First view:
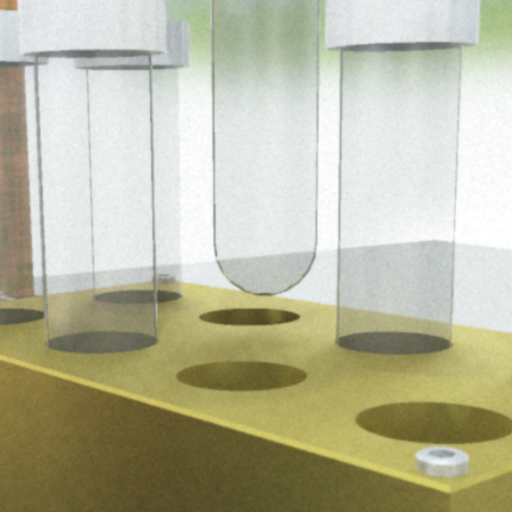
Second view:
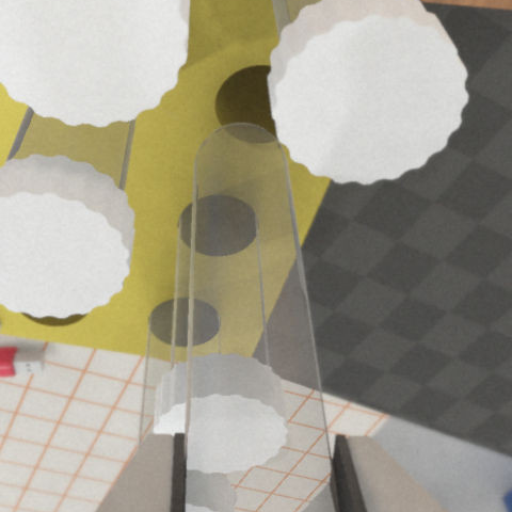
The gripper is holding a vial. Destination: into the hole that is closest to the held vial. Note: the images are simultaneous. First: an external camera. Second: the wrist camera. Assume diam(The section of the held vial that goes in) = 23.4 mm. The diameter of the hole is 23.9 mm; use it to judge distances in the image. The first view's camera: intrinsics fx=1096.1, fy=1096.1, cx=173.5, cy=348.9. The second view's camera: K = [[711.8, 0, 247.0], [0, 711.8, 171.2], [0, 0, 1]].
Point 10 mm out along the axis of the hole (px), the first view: (249, 274)
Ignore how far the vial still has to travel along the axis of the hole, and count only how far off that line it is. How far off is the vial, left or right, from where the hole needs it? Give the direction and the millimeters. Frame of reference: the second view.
6 mm left
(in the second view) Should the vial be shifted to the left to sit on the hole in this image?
No
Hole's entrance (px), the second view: (260, 105)
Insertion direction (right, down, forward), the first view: [0.02, 0.98, 0.20]
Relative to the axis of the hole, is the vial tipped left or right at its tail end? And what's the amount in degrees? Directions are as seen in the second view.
0.0°
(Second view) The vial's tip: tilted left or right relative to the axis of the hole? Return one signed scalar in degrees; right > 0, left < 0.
0.0
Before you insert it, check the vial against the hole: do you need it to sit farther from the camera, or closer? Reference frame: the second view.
Closer
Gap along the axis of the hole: 0.007 m
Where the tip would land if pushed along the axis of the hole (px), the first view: (265, 323)
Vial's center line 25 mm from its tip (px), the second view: (243, 204)
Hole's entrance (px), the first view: (249, 316)
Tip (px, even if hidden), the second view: (239, 144)
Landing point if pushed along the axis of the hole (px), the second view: (238, 130)
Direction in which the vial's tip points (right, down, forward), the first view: [0.02, 0.98, 0.20]
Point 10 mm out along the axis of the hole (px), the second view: (262, 126)
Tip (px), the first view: (265, 294)
